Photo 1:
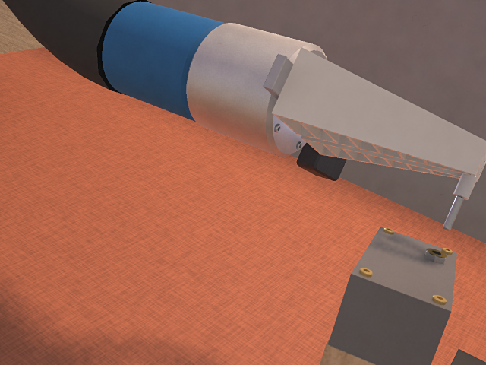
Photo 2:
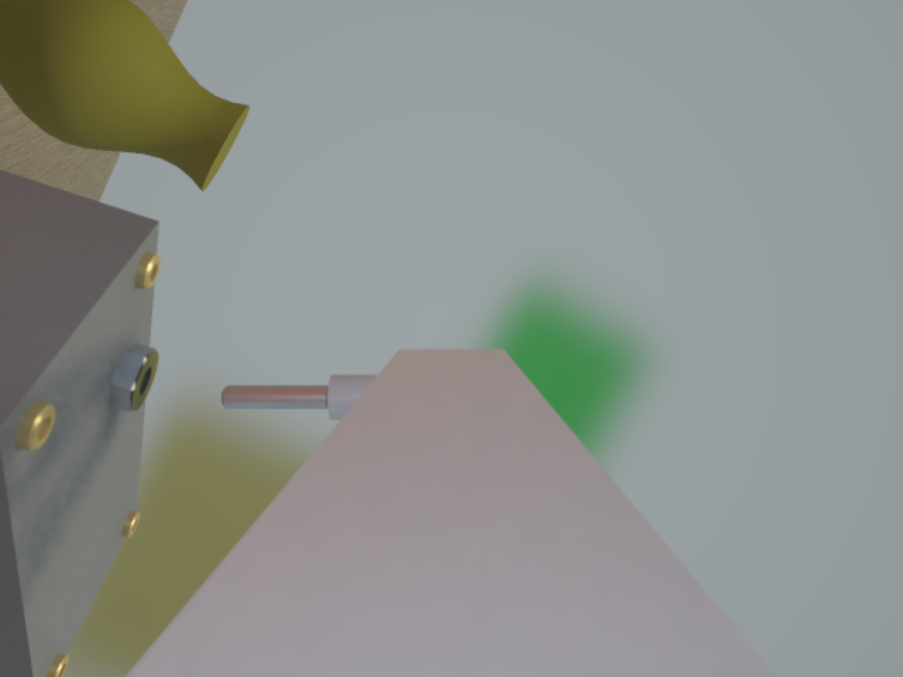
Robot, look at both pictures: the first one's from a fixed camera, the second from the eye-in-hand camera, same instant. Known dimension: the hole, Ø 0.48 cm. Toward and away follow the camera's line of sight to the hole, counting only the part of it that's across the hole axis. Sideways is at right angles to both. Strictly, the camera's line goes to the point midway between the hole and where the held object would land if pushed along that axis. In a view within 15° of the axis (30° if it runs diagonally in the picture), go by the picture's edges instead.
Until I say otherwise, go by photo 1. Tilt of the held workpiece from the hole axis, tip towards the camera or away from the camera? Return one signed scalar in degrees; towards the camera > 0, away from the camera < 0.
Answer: 19.7

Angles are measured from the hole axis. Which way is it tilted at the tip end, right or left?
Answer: left

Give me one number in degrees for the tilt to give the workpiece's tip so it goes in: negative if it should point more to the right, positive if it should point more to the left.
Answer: -3.6°

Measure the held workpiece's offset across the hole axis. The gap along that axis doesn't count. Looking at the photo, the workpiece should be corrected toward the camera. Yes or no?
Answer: Yes
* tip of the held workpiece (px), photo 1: x=446, y=229
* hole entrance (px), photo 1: x=436, y=252
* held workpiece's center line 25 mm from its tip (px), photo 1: x=466, y=184
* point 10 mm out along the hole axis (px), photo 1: x=443, y=234
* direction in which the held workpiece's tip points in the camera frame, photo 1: [-0.41, 0.91, -0.02]
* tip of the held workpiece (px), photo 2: x=224, y=397
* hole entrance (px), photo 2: x=145, y=380
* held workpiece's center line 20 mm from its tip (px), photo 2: x=343, y=397
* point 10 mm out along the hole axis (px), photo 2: x=206, y=398
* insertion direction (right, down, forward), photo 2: [-0.94, -0.30, -0.16]
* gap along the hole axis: 12.7 mm
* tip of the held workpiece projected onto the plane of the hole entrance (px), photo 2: x=147, y=375
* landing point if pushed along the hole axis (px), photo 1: x=437, y=252
